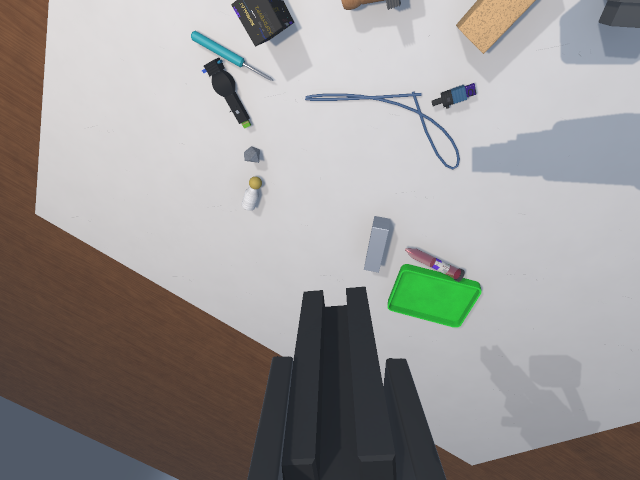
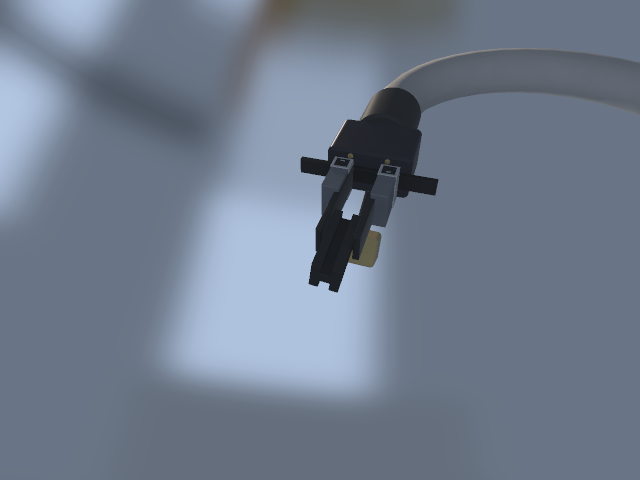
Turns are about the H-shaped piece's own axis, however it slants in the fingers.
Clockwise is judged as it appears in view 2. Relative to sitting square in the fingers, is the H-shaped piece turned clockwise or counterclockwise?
Clockwise

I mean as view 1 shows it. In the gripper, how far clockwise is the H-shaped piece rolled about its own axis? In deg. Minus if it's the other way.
-7

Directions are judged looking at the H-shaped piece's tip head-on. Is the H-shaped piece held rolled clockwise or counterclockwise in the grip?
Clockwise
